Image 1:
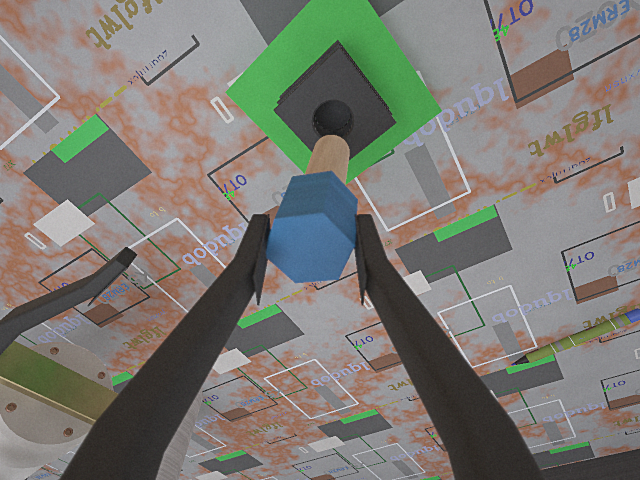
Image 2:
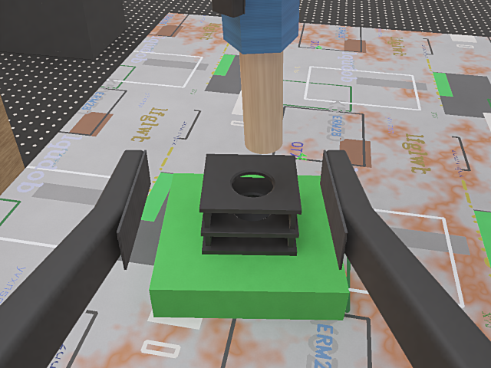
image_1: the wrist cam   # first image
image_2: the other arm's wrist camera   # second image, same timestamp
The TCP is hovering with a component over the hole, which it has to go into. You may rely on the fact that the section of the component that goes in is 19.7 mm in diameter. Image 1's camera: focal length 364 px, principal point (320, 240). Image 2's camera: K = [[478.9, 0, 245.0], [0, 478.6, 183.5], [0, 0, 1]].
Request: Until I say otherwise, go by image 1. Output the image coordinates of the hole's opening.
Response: (332, 121)
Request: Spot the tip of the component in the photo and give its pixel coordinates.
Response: (331, 152)
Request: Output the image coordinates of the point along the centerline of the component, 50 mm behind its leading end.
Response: (321, 195)
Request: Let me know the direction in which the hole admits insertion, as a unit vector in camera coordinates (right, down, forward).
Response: [0.02, -0.57, 0.82]
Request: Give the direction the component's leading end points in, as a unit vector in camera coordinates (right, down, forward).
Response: [0.12, -0.57, 0.81]
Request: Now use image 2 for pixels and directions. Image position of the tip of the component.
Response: (263, 142)
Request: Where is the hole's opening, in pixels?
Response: (252, 182)
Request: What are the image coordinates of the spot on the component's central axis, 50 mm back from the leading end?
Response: (261, 53)
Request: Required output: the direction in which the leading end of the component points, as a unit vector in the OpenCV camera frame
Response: [0.05, 0.74, 0.67]
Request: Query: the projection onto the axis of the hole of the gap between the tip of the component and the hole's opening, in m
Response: 0.0311 m
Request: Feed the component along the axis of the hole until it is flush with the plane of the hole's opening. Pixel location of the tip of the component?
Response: (261, 189)
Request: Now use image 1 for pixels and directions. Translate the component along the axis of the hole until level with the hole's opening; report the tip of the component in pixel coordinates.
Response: (331, 133)
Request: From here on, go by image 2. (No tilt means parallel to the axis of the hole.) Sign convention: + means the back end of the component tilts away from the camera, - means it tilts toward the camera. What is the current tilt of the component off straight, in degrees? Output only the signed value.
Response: -4.5
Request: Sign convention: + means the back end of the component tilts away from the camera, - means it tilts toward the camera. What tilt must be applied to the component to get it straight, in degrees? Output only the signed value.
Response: +4.5
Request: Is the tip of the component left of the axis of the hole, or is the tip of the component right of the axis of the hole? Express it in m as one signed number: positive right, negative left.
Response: 0.0051
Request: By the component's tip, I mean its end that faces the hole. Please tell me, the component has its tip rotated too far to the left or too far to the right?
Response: Too far to the right.
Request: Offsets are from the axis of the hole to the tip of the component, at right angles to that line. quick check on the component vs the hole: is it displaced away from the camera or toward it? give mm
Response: toward the camera, 5.4 mm
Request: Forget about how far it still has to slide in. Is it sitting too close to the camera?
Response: Yes
